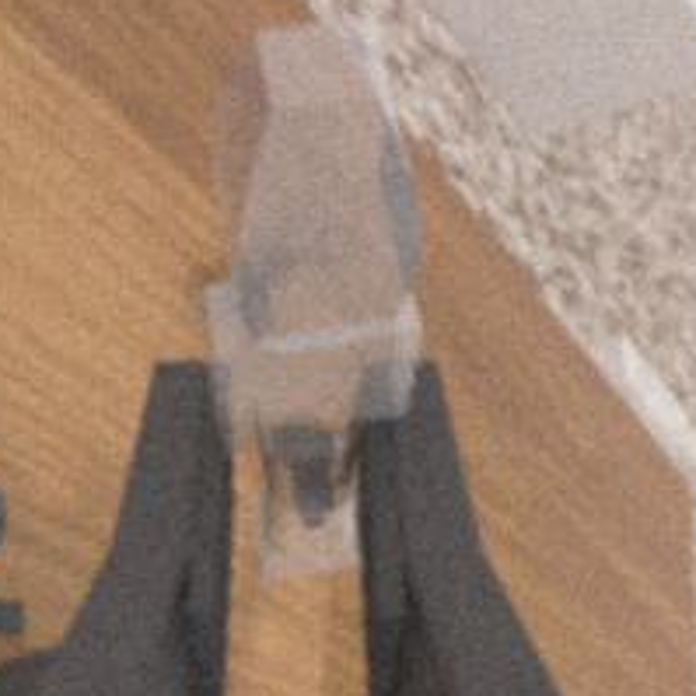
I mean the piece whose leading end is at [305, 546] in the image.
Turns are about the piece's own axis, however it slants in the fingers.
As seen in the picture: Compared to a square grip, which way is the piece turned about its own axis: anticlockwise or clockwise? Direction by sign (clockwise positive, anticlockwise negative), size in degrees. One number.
-10
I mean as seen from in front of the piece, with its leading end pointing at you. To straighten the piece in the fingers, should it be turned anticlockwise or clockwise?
anticlockwise
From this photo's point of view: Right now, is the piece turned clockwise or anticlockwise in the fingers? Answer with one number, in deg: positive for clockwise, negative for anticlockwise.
-10
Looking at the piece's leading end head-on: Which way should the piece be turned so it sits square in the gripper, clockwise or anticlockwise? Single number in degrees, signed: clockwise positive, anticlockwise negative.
-10
